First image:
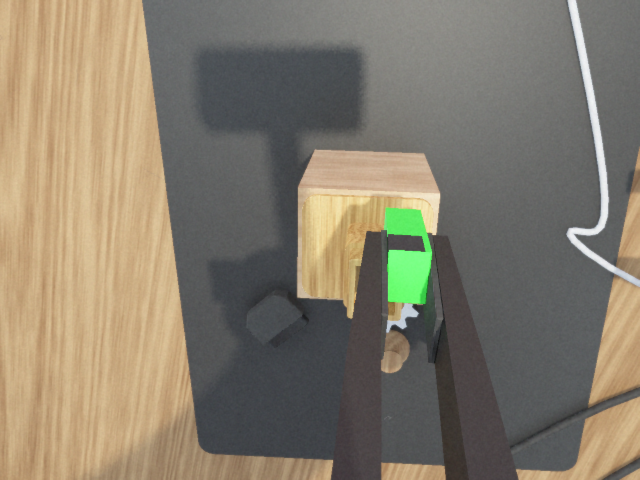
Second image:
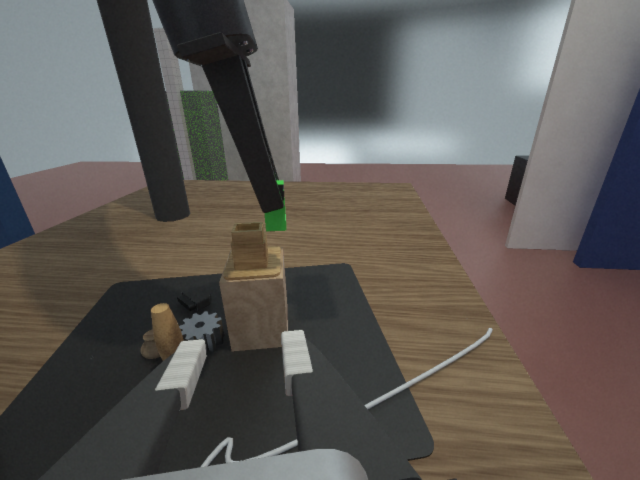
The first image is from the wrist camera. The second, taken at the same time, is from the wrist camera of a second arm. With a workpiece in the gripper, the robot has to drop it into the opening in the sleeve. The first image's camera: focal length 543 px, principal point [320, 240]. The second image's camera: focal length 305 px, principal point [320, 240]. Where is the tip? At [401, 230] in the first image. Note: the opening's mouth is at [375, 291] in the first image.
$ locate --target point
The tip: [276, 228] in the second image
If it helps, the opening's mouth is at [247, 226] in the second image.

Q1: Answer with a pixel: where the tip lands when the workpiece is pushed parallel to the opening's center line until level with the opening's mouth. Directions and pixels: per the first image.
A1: [401, 230]
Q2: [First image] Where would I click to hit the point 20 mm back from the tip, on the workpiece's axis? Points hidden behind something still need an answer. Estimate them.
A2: [404, 251]
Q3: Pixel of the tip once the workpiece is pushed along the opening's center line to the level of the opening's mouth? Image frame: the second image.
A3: [276, 228]
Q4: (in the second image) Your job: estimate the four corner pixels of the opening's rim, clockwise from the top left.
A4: [236, 223], [260, 222], [258, 229], [234, 230]
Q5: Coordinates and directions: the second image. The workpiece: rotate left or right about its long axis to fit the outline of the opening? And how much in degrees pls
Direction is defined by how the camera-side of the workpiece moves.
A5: 1 degree right
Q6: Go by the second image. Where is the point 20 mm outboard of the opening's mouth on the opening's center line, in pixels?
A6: [244, 205]
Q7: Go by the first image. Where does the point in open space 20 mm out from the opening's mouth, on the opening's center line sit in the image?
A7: [375, 316]
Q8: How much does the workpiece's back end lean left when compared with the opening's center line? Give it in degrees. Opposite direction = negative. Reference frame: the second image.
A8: 0
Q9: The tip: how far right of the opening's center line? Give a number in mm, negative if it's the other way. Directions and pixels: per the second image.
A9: 24.8
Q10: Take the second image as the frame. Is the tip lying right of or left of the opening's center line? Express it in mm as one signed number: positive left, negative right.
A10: -24.8
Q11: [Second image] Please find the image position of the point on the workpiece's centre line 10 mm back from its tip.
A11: [275, 217]
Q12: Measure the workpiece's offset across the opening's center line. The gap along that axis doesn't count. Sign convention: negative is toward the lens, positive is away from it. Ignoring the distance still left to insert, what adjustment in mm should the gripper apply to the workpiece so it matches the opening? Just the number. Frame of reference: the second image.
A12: 10.6
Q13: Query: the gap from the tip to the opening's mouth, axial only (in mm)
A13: 0.2
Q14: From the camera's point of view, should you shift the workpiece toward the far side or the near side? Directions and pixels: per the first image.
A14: The far side
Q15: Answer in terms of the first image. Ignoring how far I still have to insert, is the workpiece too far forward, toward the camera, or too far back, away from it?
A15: It's too far forward.
